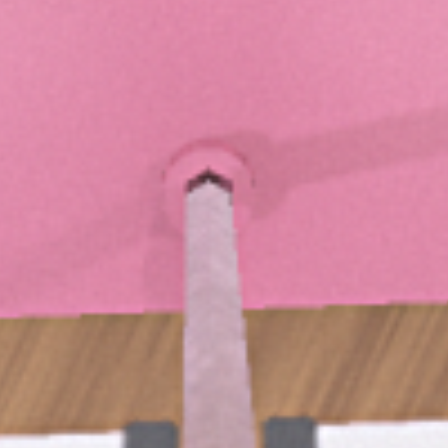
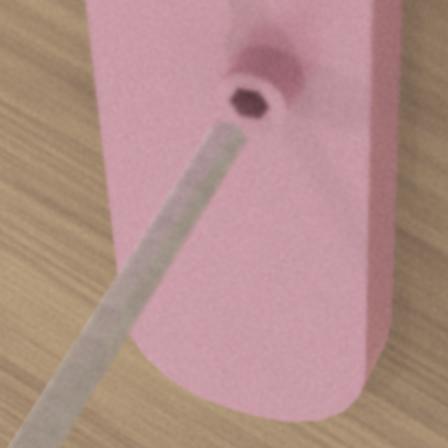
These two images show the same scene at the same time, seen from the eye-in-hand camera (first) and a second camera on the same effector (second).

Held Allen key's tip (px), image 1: [208, 206]
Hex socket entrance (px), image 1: [208, 195]
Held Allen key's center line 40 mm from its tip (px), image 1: [217, 404]
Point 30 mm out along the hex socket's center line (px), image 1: [211, 319]
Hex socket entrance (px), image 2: [249, 103]
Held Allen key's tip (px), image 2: [229, 133]
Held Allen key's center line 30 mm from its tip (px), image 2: [60, 405]
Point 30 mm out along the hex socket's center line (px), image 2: [85, 368]
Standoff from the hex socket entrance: 0.4 cm
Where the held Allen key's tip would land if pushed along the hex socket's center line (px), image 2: [248, 103]
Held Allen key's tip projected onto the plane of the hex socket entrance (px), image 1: [208, 194]
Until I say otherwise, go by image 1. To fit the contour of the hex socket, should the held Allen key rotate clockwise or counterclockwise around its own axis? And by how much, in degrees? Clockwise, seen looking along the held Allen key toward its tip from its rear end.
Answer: 0 degrees
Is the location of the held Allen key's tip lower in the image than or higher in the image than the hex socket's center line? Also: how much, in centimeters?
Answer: 0.0 cm
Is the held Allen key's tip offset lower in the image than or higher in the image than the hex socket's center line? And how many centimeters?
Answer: 0.0 cm
